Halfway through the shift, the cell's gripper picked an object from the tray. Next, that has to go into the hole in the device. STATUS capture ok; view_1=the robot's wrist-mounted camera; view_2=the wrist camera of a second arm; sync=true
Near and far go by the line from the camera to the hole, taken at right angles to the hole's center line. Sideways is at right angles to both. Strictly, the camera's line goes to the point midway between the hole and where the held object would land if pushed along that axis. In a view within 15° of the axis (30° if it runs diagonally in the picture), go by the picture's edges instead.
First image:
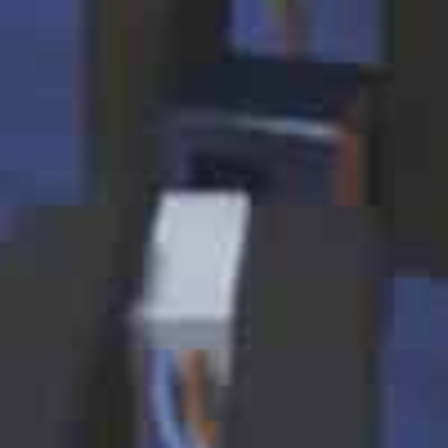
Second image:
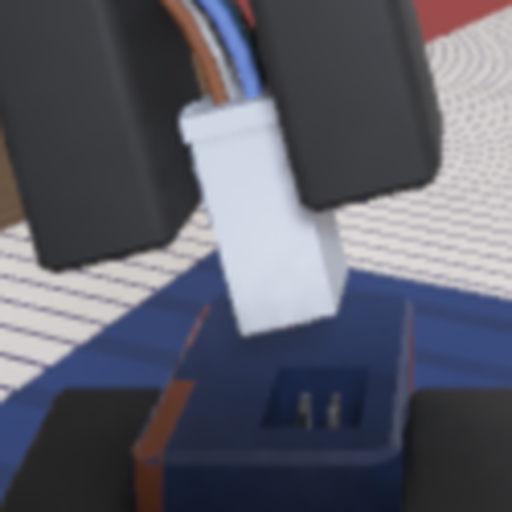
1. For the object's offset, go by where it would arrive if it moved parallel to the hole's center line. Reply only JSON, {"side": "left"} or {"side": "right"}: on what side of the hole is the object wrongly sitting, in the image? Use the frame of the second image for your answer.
{"side": "left"}

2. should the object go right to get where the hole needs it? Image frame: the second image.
yes

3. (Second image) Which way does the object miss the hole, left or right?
left

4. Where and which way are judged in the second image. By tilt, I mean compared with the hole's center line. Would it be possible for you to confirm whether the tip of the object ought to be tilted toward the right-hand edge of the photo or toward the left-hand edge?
It ought to be tilted toward the left-hand edge.

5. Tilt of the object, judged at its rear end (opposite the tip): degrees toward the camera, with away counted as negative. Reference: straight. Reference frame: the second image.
-4°

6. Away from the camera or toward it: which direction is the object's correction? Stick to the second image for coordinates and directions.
Away from the camera.
